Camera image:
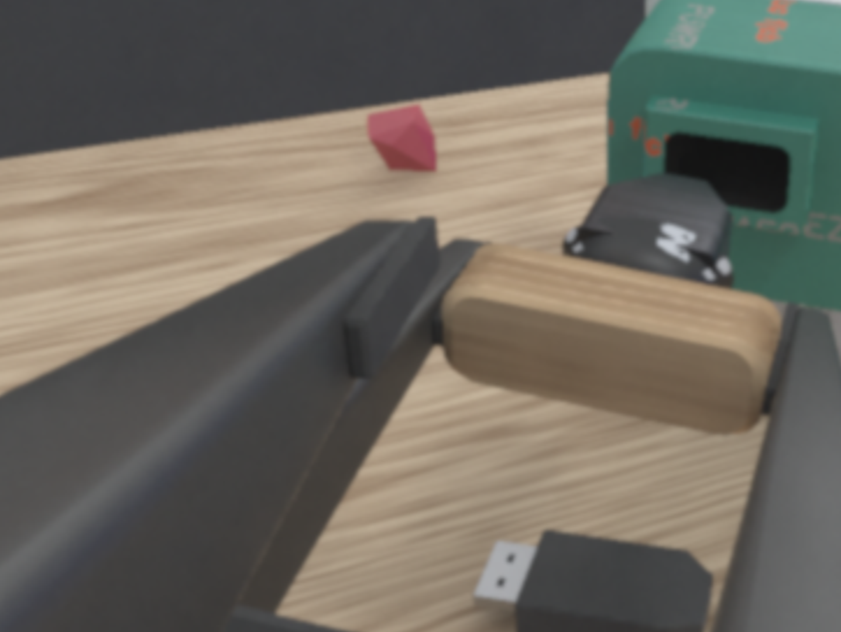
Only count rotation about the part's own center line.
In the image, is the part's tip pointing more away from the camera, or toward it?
Away
